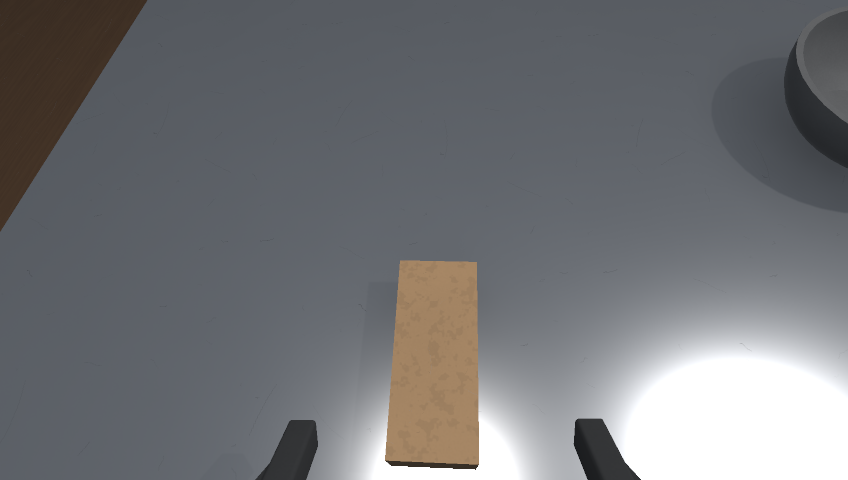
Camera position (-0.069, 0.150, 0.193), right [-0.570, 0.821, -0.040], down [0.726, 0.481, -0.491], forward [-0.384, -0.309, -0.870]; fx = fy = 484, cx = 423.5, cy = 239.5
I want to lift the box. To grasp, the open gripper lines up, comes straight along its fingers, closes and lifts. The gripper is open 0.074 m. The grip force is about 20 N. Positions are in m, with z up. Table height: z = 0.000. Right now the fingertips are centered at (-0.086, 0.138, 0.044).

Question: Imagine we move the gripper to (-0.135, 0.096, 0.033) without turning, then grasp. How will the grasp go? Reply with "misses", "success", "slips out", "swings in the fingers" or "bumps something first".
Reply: misses
